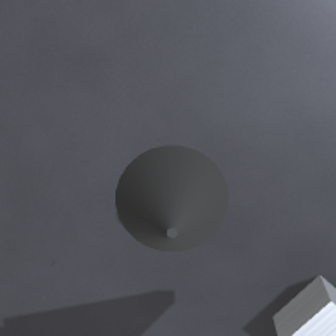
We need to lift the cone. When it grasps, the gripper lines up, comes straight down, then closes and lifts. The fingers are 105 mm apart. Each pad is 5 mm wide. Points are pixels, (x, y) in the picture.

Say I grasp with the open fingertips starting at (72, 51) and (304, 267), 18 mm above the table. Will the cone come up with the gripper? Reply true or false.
false
